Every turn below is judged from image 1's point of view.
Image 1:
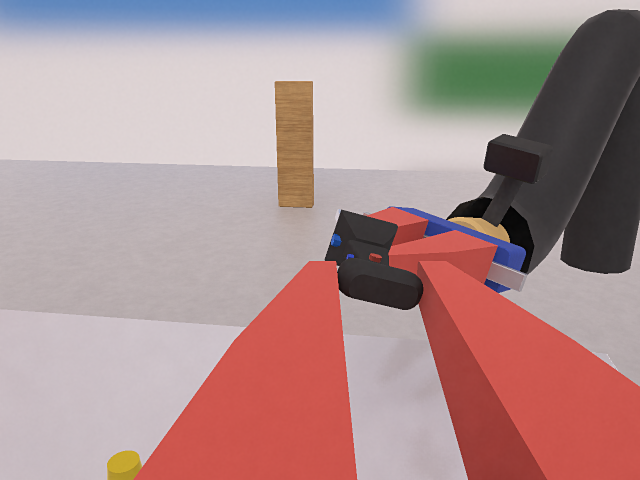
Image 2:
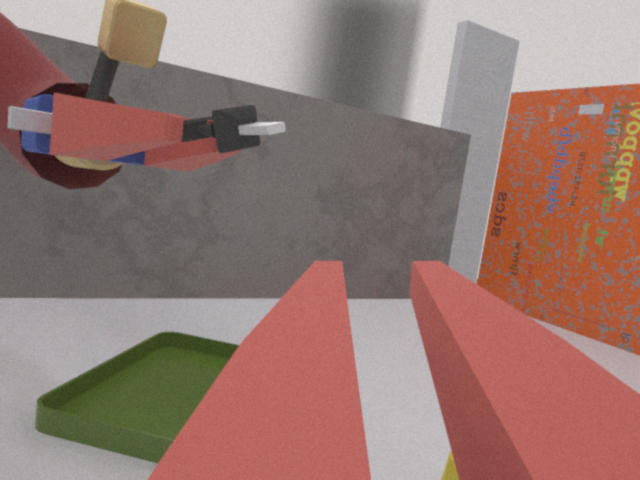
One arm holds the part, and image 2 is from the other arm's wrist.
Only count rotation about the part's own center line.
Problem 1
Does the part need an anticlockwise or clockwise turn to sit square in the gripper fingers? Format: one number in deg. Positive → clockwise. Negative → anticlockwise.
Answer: -17
